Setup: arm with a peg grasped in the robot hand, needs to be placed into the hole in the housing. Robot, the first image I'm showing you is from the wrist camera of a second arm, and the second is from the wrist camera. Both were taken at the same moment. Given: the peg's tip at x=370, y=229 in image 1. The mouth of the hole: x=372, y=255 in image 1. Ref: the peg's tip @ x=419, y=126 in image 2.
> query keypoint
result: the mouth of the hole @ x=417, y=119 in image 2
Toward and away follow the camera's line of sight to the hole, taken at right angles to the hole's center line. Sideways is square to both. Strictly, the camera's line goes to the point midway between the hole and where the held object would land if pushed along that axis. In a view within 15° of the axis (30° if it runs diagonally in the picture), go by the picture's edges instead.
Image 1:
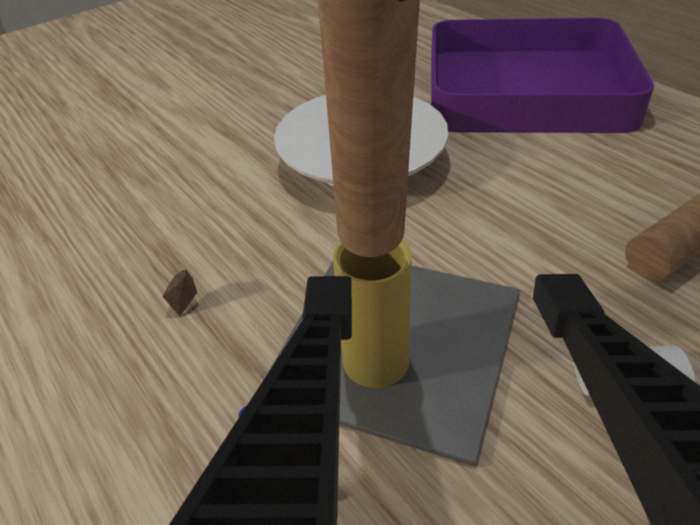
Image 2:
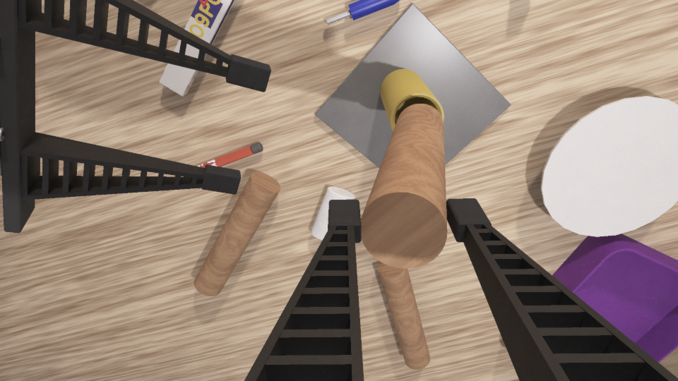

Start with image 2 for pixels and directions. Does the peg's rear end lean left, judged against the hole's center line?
Yes

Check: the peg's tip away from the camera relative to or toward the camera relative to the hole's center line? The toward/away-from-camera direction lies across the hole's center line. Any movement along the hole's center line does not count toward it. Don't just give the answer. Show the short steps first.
Image 2: tip at x=419, y=126, hole at x=417, y=119
Image 1: tip at x=370, y=229, hole at x=372, y=255
Let g be the gap along the axis, d the offset away from image 2's camera, and s the offset to the right in image 2
s ≈ -0.6 mm
In image 2 it looks 4.3 mm out along the axis: 0.35 g + 0.94 d = 4.3
In image 1 it looks 10.3 mm out along the axis: 0.74 g + 0.52 d + 0.42 s = 10.3
Solving: g = 15.0 mm, d = -1.0 mm
Final answer: Toward

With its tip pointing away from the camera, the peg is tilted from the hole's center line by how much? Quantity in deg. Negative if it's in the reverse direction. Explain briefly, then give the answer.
Tip at x=419, y=126
50 mm back along its center line: x=415, y=153
If it were straight, that would be at x=437, y=160
The difference has a component of 15.4 px toward the camera
At about 1.91 px/mm, that's 15.4 / 1.91 = 8.1 mm
Its rear end leans asin(8.1 / 50) = 9° that way, so its tip points away from the camera
Final answer: 9
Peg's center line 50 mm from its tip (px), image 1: x=370, y=137
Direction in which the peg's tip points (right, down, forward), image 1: [0.03, 0.56, 0.83]
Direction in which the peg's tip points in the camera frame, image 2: [0.22, -0.40, 0.89]
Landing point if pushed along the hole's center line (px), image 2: x=415, y=118
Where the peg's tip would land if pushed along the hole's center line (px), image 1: x=371, y=257
